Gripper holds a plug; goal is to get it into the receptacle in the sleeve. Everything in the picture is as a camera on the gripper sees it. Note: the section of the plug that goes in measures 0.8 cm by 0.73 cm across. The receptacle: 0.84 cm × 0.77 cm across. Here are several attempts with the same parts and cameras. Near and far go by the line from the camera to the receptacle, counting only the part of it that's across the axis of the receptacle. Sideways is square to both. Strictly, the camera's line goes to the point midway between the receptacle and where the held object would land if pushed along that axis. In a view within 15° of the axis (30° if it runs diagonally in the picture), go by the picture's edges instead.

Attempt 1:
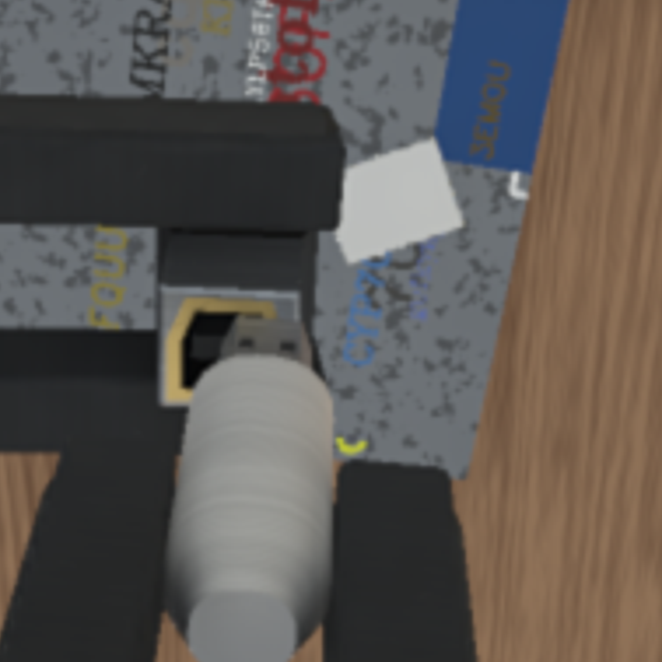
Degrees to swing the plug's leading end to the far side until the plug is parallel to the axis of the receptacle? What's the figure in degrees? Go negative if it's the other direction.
0

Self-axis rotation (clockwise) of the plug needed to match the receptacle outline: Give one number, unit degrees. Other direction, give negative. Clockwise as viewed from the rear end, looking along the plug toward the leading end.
-3

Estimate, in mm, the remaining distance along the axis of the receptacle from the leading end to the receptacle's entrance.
0.2 mm

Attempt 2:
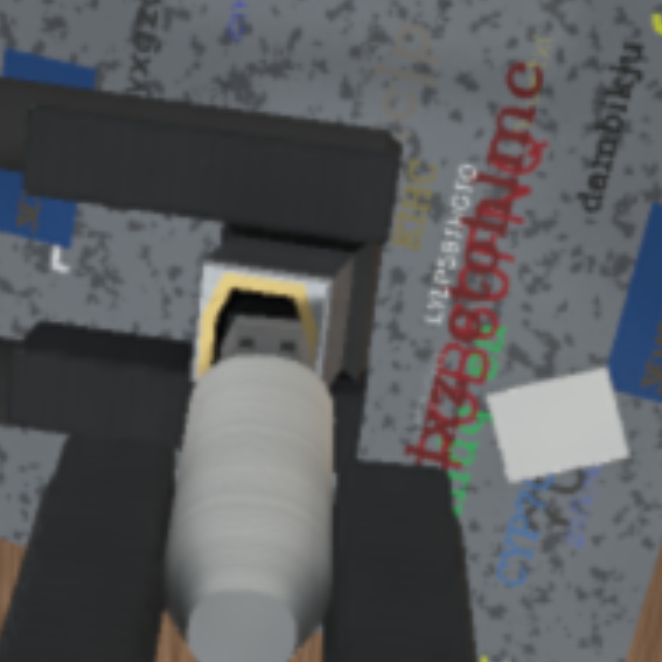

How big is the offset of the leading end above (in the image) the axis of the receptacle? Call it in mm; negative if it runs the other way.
-0.6

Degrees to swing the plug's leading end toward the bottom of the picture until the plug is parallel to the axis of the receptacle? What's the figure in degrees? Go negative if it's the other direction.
11

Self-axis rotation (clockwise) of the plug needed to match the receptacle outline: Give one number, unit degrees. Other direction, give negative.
0

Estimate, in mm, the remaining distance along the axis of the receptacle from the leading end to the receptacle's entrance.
5.6 mm

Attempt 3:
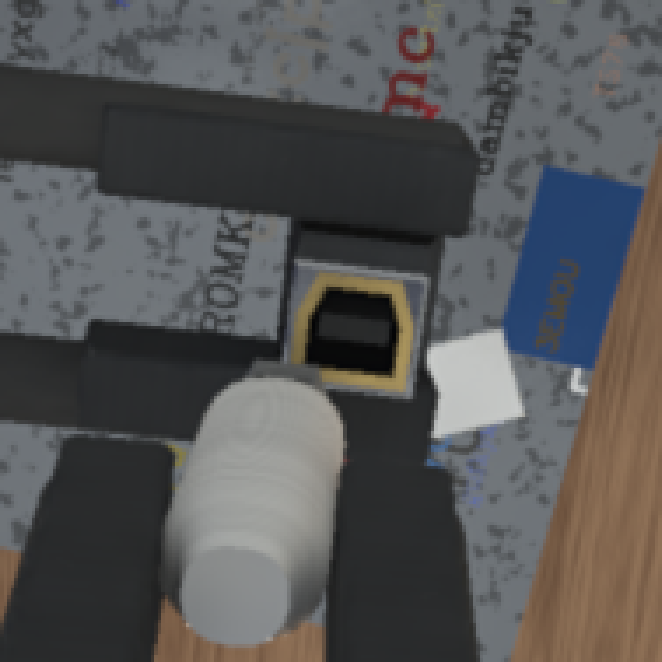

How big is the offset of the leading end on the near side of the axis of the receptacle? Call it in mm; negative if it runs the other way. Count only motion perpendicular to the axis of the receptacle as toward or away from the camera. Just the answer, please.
-6.1

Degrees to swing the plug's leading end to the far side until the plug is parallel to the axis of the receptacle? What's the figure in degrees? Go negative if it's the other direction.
0

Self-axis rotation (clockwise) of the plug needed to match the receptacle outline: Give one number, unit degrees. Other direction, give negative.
1

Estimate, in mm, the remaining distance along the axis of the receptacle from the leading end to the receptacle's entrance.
Unclear from nearly end-on: roughly 0 to 10 mm. A look from the side would help.

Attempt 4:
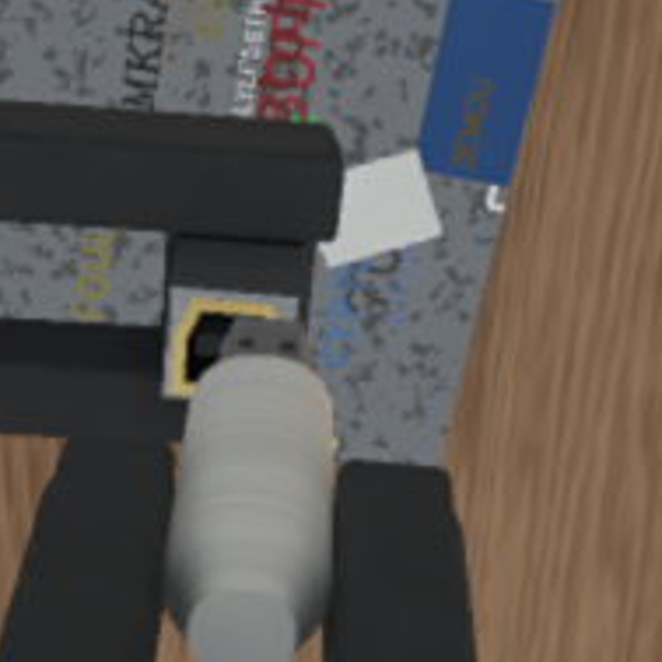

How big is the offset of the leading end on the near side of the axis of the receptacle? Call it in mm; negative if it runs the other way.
5.3

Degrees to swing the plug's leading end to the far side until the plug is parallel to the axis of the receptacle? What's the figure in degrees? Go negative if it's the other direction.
0

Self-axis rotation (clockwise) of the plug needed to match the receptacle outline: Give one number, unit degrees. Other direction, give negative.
0

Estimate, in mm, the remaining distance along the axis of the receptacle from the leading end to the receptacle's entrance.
11.6 mm

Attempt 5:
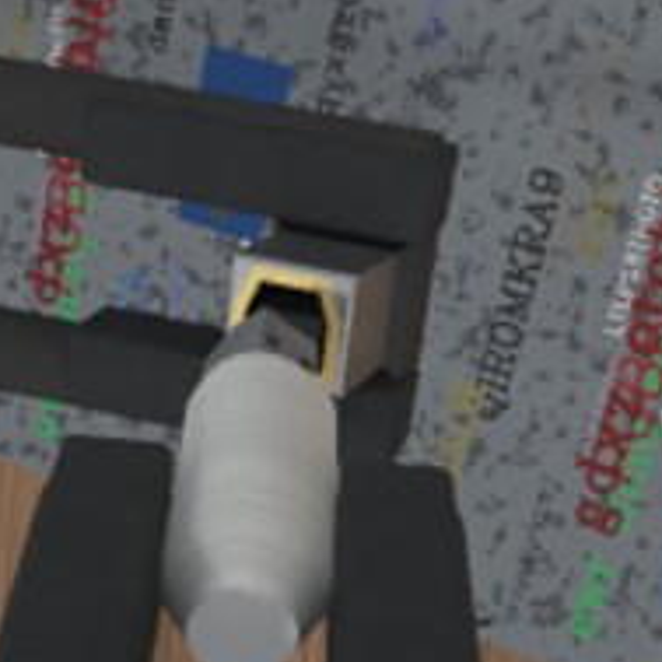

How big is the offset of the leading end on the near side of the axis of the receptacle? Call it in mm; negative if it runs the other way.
1.1

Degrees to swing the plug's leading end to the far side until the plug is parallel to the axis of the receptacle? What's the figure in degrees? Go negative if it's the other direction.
-10

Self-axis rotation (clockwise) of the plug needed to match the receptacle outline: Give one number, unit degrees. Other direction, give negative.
-32

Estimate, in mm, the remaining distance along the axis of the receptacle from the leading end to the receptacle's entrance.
9.2 mm
